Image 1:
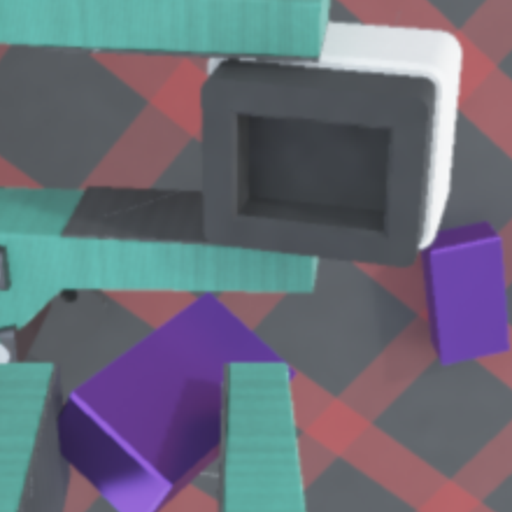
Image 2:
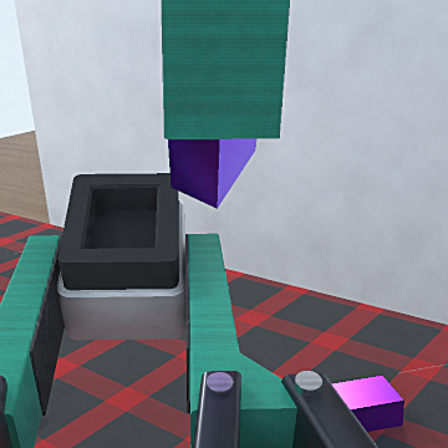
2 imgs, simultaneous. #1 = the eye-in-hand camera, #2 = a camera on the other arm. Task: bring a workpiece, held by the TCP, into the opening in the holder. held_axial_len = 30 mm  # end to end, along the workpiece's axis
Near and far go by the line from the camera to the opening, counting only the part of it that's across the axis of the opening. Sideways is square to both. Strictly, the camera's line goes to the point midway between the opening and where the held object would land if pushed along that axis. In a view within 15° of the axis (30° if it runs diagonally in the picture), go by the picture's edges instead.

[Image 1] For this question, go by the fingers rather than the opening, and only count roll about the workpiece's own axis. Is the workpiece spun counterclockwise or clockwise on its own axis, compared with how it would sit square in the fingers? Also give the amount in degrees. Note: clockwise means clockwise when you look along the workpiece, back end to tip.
clockwise, 31°
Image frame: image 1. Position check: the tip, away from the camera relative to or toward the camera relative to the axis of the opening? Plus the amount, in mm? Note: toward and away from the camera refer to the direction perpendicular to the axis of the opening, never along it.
away, 21.0 mm
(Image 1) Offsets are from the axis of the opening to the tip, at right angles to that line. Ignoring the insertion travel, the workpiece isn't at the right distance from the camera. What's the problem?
It's too far from the camera.
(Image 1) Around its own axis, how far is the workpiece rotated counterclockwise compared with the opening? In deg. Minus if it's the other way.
-30
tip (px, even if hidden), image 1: [238, 353]
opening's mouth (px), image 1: [310, 175]
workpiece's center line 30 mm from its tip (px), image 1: [106, 461]
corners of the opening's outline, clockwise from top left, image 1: [235, 116], [389, 131], [382, 233], [236, 216]
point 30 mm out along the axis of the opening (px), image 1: [256, 275]
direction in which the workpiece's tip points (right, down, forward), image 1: [0.53, -0.48, 0.71]
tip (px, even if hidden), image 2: [213, 169]
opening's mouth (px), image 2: [122, 214]
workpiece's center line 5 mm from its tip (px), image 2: [214, 154]
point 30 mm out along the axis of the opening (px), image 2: [110, 95]
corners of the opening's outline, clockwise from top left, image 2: [92, 186], [157, 185], [154, 245], [83, 246]
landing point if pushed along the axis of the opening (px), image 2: [212, 231]
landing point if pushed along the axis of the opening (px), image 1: [266, 296]
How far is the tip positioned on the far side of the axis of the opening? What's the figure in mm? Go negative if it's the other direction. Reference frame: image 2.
-7.0
